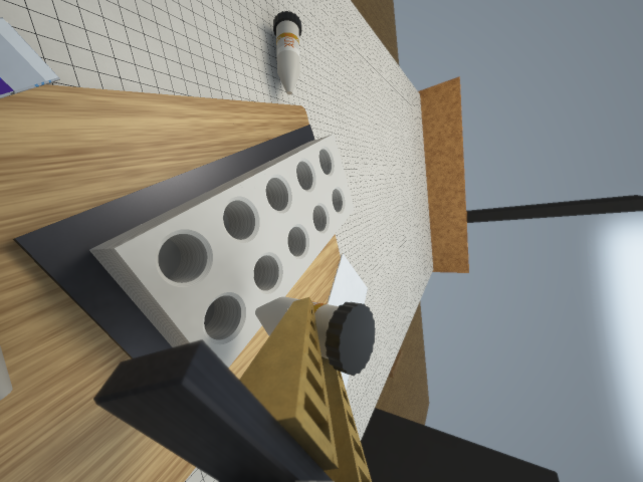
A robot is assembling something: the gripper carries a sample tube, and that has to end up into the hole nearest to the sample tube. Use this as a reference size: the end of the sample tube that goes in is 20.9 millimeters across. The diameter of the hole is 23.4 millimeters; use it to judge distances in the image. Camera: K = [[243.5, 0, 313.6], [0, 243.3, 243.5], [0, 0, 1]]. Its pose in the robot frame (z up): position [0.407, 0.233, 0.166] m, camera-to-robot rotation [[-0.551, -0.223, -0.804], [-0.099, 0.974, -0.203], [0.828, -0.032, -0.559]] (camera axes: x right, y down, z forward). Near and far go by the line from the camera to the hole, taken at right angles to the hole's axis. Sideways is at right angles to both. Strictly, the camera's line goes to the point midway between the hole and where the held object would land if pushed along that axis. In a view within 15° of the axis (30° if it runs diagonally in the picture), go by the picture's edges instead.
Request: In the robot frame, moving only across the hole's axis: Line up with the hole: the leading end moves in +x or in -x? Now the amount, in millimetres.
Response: +x, 11.1 mm
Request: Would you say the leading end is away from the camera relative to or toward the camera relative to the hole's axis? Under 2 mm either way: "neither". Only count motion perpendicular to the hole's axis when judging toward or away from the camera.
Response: Away
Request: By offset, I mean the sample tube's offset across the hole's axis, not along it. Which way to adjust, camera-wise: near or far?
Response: Near.
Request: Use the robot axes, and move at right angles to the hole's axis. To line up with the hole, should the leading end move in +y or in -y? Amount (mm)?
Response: +y, 4.7 mm
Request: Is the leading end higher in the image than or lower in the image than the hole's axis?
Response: Higher
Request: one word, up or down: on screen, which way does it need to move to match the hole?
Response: down
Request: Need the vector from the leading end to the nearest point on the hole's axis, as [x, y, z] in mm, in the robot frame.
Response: [11.1, 4.7, 0.0]
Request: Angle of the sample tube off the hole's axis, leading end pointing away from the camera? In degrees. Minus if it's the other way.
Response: 6.8
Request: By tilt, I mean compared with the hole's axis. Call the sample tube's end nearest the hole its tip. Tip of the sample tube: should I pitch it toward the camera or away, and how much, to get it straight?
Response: Toward, 6.8°
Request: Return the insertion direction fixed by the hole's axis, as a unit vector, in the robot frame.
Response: [0.00, 0.00, -1.00]
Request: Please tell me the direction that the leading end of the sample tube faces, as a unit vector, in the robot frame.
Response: [-0.13, -0.04, -0.99]
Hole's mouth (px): [226, 317]
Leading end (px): [259, 311]
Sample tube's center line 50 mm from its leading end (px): [330, 331]
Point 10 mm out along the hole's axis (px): [238, 320]
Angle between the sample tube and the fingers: 56.0 degrees
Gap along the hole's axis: 12.7 mm
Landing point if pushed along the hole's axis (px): [243, 309]
